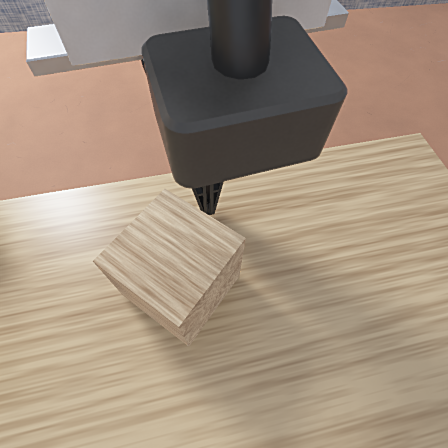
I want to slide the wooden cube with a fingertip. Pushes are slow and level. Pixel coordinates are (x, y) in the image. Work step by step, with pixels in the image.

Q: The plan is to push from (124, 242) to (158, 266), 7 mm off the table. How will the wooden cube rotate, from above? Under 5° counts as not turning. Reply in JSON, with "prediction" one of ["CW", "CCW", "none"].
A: Center of mass: (177, 269)
The line of the push goes through the center of mass.
That leaves almost no lever to turn it.
Answer: {"prediction": "none"}
